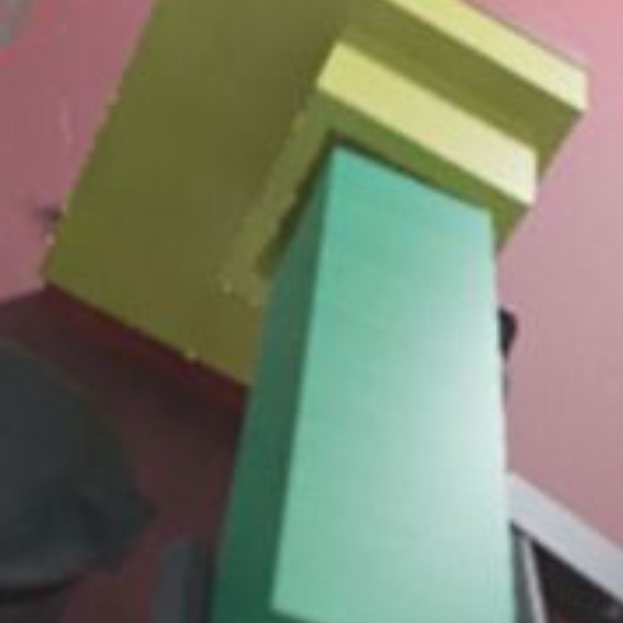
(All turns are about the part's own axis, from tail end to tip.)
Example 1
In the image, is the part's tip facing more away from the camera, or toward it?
away
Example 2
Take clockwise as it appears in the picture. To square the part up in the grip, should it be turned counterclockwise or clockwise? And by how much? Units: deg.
counterclockwise, 25°
